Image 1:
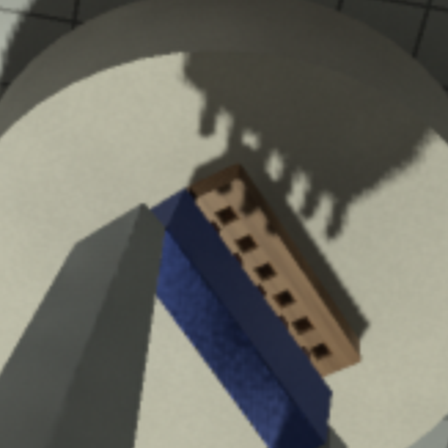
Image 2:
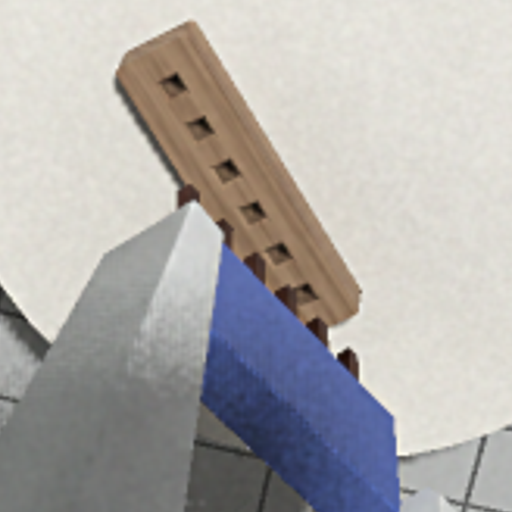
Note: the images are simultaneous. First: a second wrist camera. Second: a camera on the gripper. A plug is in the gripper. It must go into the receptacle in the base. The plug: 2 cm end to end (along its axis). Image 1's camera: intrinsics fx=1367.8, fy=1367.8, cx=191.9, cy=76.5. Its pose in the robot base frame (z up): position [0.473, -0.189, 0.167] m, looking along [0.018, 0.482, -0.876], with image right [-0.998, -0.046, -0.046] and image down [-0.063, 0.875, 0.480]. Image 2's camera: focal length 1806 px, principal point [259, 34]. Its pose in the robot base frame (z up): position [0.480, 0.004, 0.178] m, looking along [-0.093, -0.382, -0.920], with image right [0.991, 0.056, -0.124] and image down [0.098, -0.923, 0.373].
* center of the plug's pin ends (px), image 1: [247, 275]
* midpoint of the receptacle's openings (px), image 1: [275, 285]
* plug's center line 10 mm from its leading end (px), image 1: [236, 310]
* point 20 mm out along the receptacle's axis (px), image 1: [276, 388]
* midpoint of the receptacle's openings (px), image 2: [239, 194]
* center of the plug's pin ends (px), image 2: [270, 276]
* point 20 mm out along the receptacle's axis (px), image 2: [208, 298]
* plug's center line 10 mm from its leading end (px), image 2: [270, 349]
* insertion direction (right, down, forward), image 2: [0.12, -0.37, 0.92]
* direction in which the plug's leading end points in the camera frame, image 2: [0.01, -0.55, 0.83]
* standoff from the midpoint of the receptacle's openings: 5.5 mm
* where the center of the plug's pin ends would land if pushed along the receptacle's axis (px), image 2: [277, 248]
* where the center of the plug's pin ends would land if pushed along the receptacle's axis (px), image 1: [247, 249]

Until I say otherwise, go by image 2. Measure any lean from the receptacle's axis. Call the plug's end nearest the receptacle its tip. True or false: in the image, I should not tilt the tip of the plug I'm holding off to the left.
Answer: True

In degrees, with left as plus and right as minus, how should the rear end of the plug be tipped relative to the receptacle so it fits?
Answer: +9°

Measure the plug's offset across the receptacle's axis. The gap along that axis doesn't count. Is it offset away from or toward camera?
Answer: Away

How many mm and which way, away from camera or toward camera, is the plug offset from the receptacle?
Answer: 4.8 mm away from the camera.

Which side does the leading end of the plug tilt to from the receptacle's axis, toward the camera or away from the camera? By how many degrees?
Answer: toward, 10°

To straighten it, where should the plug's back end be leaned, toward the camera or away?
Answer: It should be leaned toward the camera.

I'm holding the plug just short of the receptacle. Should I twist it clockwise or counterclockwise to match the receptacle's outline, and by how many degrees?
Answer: Clockwise, 6 degrees.

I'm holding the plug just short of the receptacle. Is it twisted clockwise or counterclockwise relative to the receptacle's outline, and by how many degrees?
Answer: Counterclockwise, 6 degrees.

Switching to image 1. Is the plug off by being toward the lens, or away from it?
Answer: Toward the lens, 5.8 mm.

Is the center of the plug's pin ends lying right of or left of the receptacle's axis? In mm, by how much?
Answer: left, 3.7 mm

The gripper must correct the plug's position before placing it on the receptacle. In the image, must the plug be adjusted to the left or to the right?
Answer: To the right
